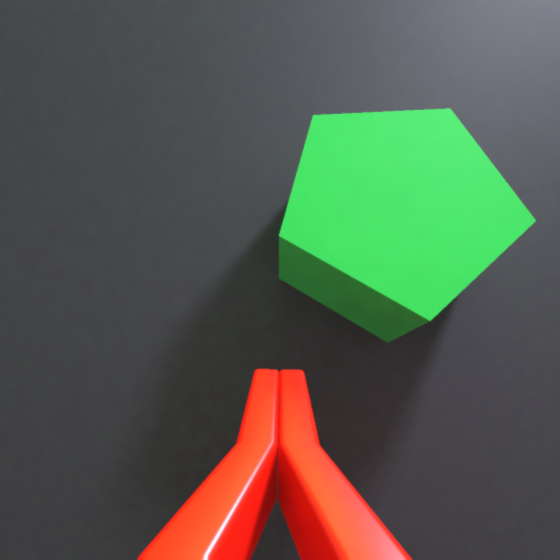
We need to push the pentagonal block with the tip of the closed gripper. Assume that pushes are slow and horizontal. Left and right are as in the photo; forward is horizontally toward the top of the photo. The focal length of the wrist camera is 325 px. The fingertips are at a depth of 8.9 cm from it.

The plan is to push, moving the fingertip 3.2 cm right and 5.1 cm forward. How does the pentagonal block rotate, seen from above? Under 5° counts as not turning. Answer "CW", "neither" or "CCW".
neither

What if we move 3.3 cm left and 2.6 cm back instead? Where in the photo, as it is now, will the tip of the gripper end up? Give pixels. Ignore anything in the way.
(144, 512)

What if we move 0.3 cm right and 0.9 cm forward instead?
(289, 365)
